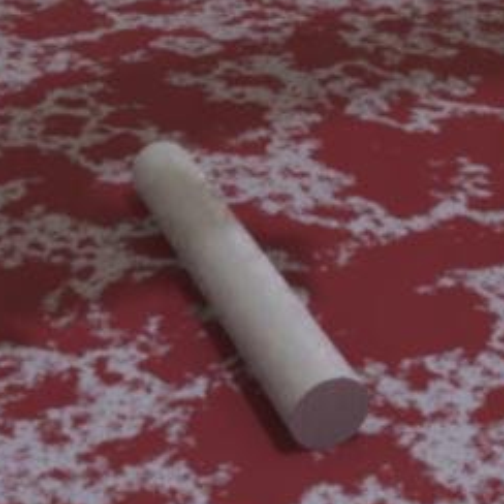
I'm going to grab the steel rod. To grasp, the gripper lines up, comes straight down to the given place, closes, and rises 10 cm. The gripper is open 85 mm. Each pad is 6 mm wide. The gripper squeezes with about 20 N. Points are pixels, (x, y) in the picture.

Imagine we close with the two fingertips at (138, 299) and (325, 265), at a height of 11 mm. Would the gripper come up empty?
No.
